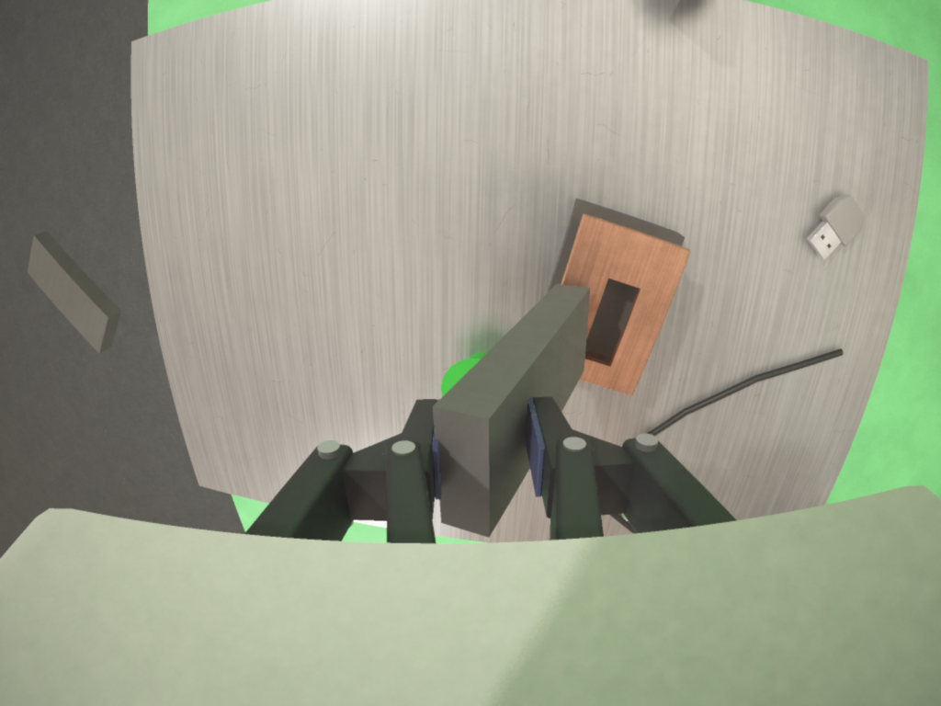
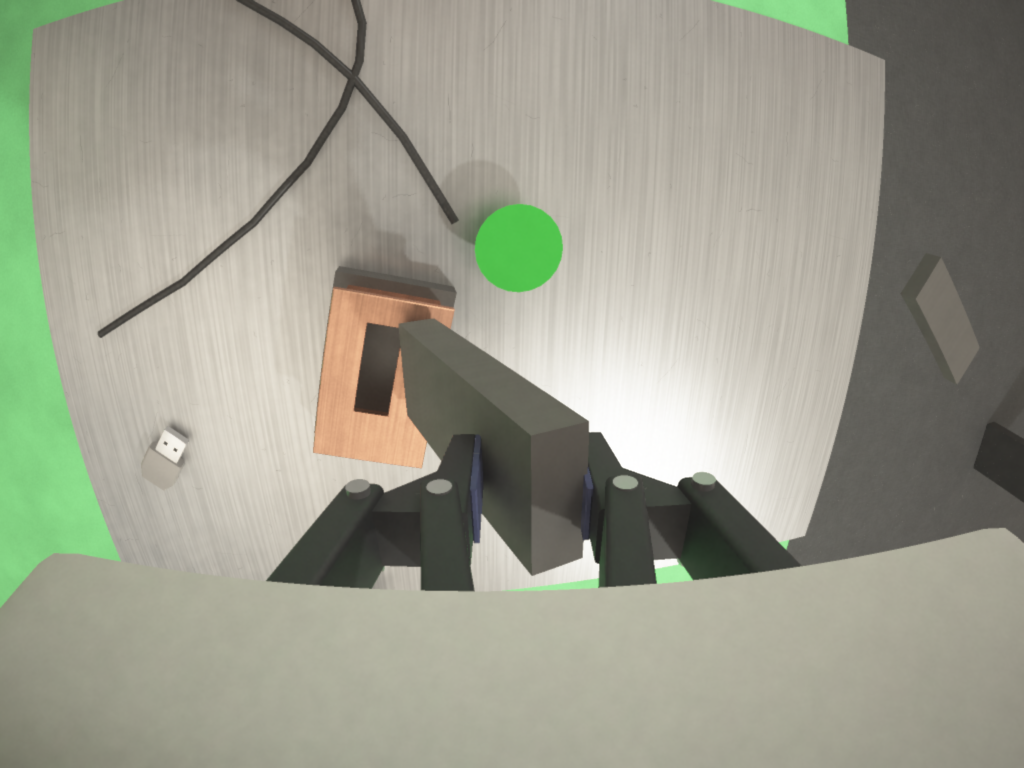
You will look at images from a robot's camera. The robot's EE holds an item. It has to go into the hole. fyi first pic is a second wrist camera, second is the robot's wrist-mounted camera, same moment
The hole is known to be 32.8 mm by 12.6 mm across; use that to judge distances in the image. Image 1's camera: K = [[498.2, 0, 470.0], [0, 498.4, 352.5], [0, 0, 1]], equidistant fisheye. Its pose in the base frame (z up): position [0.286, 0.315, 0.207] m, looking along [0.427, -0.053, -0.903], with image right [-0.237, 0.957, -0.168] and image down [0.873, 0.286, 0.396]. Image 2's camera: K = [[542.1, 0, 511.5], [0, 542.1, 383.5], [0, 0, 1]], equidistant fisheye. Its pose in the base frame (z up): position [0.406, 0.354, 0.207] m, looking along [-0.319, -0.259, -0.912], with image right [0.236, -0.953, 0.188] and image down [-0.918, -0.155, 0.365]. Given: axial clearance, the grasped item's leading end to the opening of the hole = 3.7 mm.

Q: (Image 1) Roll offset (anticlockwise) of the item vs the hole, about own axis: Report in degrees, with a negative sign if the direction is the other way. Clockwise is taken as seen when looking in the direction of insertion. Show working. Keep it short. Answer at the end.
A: Across its tip, its midline runs from (554, 325) to (587, 330)
Matched to the hole, that would run from (555, 322) to (586, 334)
So it's rolled about 15° anticlockwise
Final answer: 15

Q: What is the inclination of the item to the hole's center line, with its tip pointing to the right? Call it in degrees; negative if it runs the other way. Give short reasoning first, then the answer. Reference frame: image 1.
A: Tip at (570, 328)
50 mm back along its center line: (526, 390)
If it were straight, that would be at (573, 392)
The difference has a component of 46.5 px to the left
At about 3.59 px/mm, that's 46.5 / 3.59 = 13.0 mm
Its tail end leans asin(13.0 / 50) = 15° that way, so its tip points to the right
Final answer: 15
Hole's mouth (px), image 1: (609, 323)
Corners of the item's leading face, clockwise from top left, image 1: (556, 283), (590, 287), (583, 370), (552, 365)
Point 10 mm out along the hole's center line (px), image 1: (612, 333)
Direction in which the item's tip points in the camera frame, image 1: [0.42, -0.39, 0.82]
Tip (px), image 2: (420, 367)
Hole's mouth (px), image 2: (377, 371)
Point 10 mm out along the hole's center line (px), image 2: (376, 381)
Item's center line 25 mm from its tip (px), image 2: (444, 391)
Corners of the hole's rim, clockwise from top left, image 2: (366, 322), (403, 328), (388, 416), (353, 411)
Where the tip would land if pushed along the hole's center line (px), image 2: (419, 364)
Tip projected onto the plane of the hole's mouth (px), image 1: (570, 324)

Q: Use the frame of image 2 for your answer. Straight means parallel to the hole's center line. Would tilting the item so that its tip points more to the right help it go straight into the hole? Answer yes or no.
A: yes

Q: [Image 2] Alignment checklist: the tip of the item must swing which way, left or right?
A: right
